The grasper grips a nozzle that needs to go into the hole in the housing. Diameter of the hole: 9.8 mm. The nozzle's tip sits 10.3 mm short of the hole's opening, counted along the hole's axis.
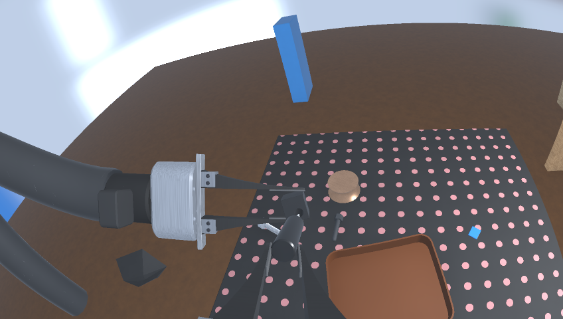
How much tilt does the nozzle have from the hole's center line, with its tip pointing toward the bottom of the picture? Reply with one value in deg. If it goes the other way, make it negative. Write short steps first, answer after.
Tip at [298, 214]
50 mm back along its center line: [293, 227]
If it were straight, that would be at [296, 228]
The difference has a component of 0.4 px toward the top of the picture
At about 1.12 px/mm, that's 0.4 / 1.12 = 0.4 mm
Its rear end leans asin(0.4 / 50) = 0° that way
Answer: 0
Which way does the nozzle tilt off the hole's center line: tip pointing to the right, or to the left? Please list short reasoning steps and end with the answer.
Tip at [298, 214]
50 mm back along its center line: [293, 227]
If it were straight, that would be at [296, 228]
The difference has a component of 3.9 px to the left
At about 1.17 px/mm, that's 3.9 / 1.17 = 3.3 mm
Its rear end leans asin(3.3 / 50) = 4° that way, so its tip points to the right
Answer: Right
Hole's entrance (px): [298, 212]
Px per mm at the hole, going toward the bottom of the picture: 0.9
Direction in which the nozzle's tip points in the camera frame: [0.15, -0.03, 0.99]
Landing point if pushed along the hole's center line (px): [298, 212]
